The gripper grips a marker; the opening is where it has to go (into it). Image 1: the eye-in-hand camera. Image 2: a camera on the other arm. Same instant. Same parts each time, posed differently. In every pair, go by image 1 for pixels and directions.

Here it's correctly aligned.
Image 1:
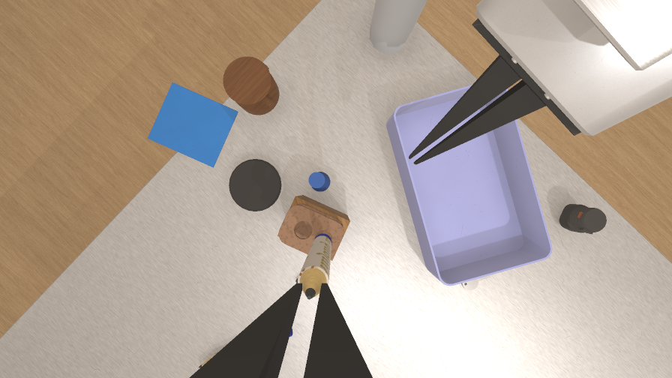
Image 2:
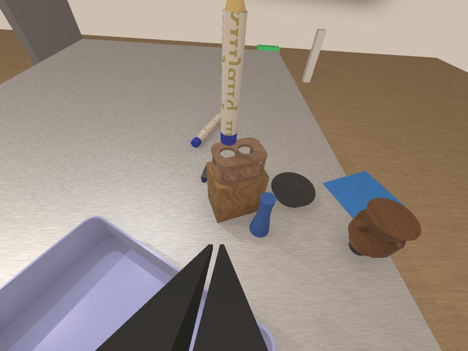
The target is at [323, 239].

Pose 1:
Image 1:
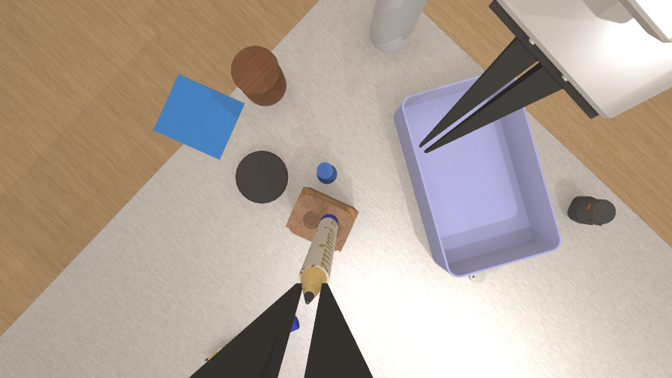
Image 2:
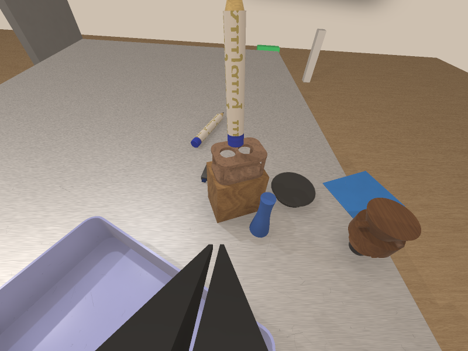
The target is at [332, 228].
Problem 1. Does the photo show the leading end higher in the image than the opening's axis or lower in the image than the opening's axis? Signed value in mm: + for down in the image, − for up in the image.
-9
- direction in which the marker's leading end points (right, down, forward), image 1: [0.05, -0.16, 0.99]

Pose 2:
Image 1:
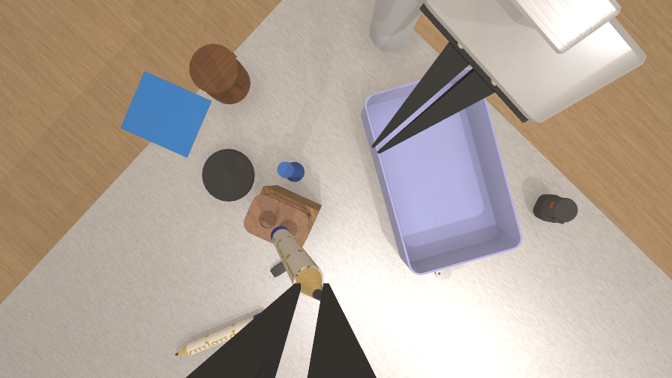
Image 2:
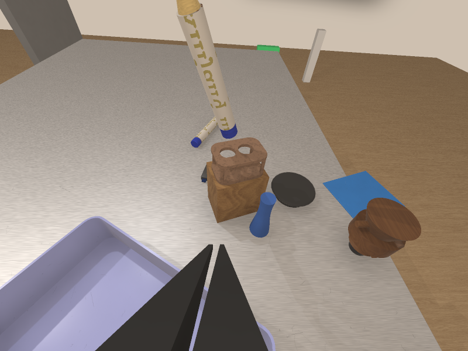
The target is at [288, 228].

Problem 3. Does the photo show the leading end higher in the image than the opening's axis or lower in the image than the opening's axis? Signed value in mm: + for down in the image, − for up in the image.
2
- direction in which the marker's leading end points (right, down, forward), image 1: [-0.33, -0.07, 0.94]

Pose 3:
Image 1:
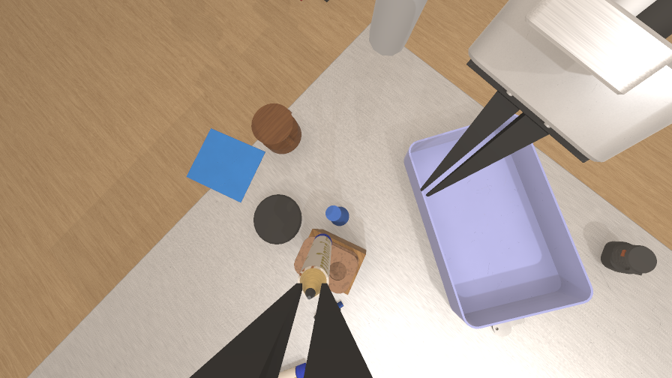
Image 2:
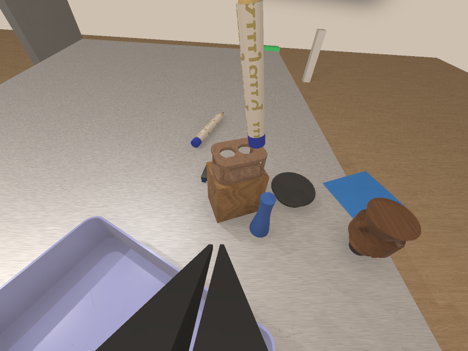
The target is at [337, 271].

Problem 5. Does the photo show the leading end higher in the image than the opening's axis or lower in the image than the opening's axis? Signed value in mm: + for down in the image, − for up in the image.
-32
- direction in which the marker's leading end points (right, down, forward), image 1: [0.00, 0.00, 1.00]
